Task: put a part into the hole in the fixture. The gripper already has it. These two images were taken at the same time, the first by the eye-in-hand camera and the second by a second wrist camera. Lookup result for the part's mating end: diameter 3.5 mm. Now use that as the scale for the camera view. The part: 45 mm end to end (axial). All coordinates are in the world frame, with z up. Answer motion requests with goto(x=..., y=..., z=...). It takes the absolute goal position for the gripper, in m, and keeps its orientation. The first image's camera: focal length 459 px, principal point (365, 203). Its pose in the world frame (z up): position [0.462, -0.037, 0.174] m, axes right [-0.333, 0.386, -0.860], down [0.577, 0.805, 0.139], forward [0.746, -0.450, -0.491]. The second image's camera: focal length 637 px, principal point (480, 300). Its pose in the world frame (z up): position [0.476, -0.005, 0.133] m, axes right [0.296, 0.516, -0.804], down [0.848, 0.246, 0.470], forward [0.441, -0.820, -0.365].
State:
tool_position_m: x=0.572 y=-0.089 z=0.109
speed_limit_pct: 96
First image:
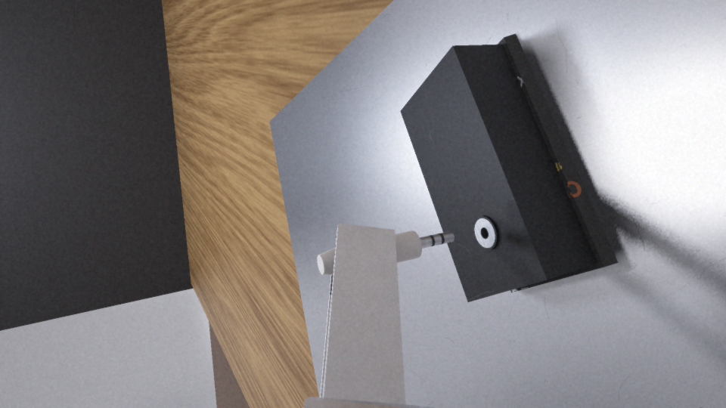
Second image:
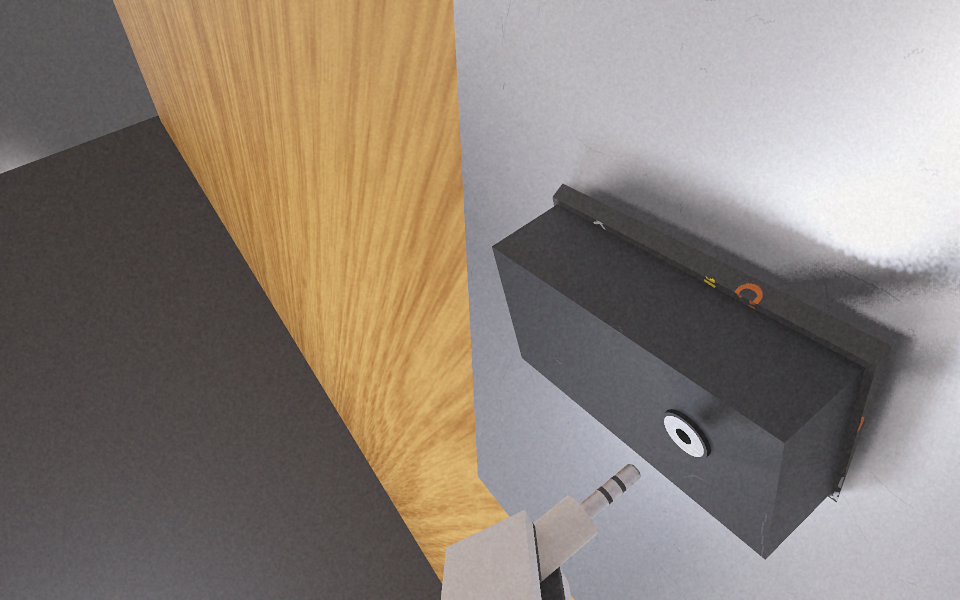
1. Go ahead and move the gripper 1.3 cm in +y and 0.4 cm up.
goto(x=0.572, y=-0.076, z=0.113)
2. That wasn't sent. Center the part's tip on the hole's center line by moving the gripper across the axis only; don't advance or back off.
goto(x=0.571, y=-0.087, z=0.109)
